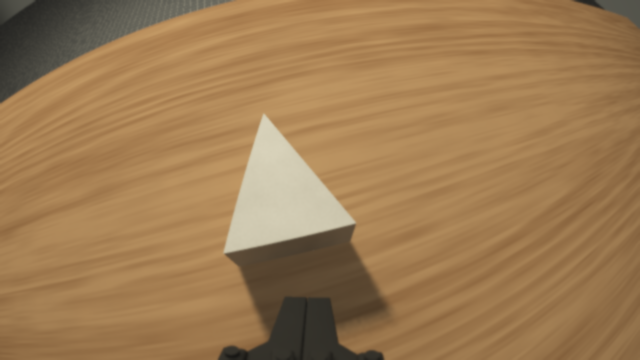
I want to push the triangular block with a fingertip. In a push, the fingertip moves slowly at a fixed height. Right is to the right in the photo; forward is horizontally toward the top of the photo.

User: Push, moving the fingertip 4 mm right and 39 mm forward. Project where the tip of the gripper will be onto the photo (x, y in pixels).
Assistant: [317, 225]

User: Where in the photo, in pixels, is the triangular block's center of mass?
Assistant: [282, 201]

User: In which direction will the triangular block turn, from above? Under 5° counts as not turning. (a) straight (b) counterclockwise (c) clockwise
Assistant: b

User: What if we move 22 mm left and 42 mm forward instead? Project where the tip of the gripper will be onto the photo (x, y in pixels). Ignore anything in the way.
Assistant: [262, 217]
